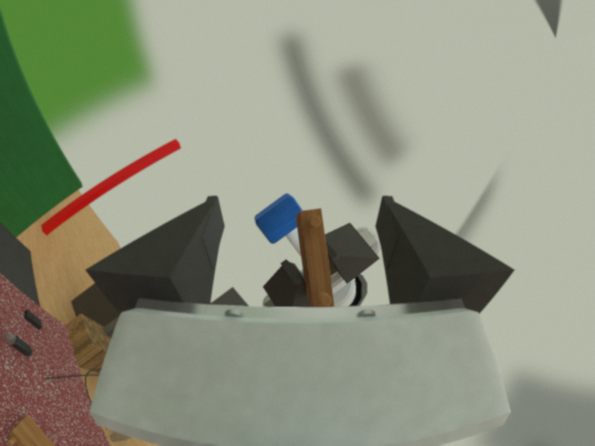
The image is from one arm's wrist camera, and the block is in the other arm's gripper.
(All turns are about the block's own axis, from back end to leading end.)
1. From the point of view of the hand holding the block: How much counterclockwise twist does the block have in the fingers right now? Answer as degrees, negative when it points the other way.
+29

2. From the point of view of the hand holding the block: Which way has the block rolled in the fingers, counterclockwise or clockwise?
counterclockwise
